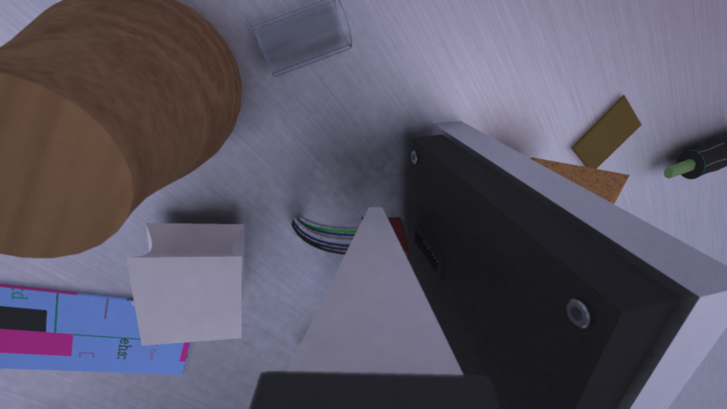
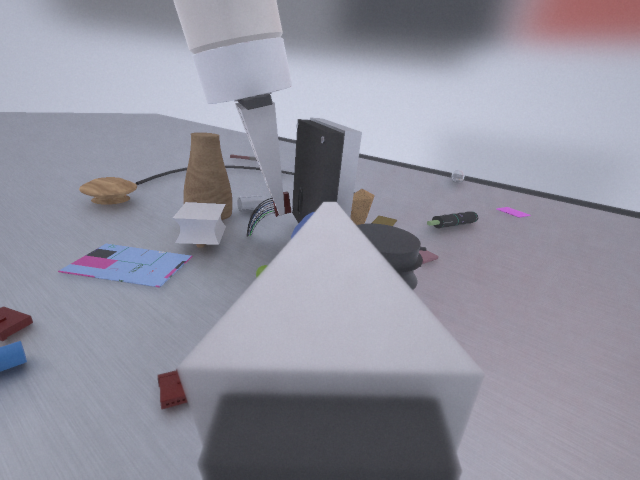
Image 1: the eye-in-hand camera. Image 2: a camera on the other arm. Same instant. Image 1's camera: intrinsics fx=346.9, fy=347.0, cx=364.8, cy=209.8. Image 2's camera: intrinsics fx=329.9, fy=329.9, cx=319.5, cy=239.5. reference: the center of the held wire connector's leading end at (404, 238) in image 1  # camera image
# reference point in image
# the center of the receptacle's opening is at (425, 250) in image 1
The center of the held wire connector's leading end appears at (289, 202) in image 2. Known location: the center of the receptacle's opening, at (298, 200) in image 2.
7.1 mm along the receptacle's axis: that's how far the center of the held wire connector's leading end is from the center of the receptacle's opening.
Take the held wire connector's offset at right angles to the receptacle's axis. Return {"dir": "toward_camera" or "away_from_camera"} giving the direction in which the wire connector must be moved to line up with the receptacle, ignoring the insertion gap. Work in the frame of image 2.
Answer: {"dir": "toward_camera"}

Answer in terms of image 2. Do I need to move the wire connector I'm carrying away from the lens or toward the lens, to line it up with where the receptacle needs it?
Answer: I need to move it toward the lens.

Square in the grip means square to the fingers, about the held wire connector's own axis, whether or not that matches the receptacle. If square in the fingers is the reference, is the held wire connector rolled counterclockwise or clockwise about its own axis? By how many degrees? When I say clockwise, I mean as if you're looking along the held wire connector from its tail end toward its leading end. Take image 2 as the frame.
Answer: Clockwise, 5°

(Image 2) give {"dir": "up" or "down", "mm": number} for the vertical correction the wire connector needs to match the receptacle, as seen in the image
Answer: {"dir": "up", "mm": 1.4}

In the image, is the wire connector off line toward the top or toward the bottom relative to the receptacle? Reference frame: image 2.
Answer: Toward the bottom

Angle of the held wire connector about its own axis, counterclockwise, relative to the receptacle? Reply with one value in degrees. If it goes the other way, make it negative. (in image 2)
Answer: -5

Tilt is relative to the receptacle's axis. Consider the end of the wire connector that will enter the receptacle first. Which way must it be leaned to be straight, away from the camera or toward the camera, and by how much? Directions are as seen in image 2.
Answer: Away from the camera, 3°
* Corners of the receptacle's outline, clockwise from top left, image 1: (415, 229), (437, 261), (436, 273), (414, 240)
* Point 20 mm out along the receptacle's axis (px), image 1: (370, 259)
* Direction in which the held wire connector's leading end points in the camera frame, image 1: [1.00, -0.05, 0.03]
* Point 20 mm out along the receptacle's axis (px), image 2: (276, 200)
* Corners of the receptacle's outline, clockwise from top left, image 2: (299, 188), (300, 190), (298, 212), (297, 210)
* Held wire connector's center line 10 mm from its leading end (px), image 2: (278, 204)
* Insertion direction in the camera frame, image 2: [0.95, -0.04, 0.30]
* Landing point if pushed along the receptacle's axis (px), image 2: (297, 202)
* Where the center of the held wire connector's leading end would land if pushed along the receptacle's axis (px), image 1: (423, 235)

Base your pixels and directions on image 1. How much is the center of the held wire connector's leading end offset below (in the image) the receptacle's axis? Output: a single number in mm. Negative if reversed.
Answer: -5.3
